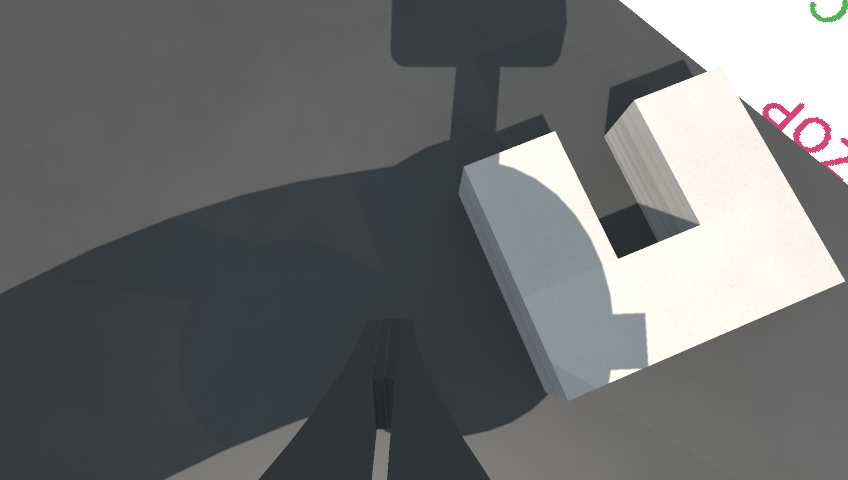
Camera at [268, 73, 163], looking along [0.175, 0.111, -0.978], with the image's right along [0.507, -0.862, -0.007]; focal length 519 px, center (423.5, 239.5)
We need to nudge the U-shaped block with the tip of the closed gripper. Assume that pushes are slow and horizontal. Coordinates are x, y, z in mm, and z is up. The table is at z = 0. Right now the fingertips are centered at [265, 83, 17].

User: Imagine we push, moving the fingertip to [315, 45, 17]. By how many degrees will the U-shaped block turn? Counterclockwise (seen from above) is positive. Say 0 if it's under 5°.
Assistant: 0

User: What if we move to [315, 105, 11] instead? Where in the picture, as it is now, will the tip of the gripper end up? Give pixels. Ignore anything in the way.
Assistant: [414, 164]
